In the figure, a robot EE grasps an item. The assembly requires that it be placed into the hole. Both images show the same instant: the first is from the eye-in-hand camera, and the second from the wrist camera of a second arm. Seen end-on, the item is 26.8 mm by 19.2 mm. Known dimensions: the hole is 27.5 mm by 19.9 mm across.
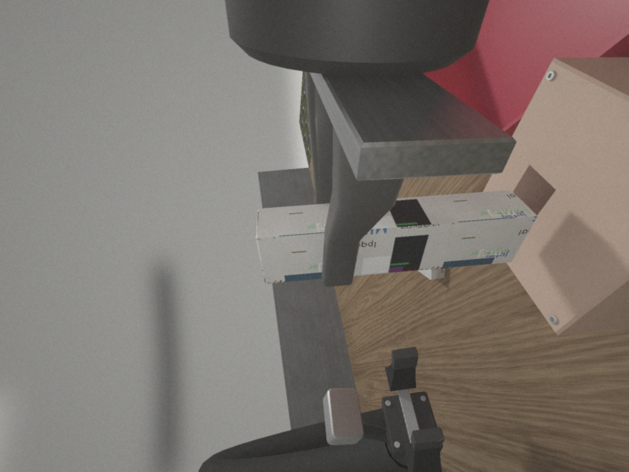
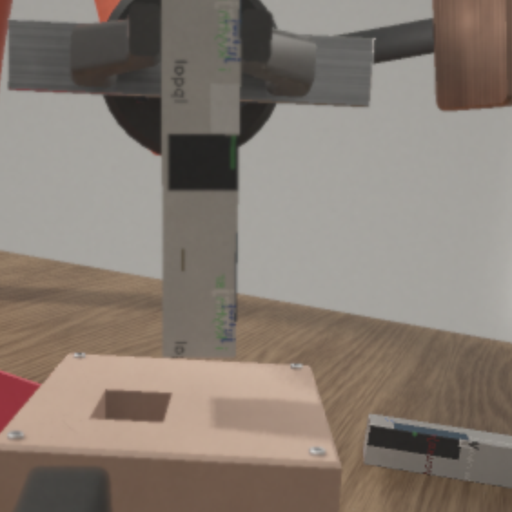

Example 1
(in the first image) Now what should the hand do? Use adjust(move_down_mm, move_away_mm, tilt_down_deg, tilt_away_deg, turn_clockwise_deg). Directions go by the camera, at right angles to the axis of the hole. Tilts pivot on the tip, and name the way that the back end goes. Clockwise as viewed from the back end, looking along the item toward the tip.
adjust(-12.3, 12.6, -1, -3, 5)
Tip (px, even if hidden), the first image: (512, 226)
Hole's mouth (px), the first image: (526, 199)
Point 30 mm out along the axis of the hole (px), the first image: (470, 202)
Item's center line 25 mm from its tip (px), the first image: (459, 230)
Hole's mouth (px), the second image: (132, 405)
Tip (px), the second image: (197, 344)
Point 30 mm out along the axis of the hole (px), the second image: (135, 300)
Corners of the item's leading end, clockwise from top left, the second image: (165, 332), (227, 332), (233, 358), (165, 358)
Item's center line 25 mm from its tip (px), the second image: (198, 256)
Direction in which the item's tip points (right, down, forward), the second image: [-0.01, 0.98, 0.21]
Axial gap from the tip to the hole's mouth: 18 mm
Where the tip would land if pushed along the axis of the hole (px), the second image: (195, 408)
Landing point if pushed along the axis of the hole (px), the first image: (549, 223)
